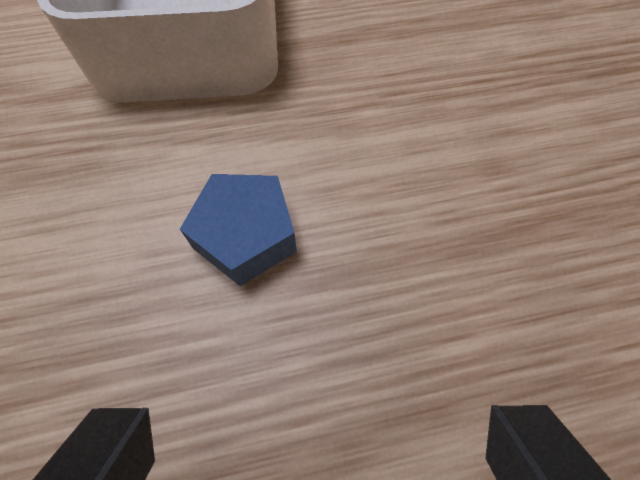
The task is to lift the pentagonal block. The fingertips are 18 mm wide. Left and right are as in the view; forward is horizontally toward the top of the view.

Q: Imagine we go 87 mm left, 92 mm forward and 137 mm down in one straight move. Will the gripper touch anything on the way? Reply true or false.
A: true
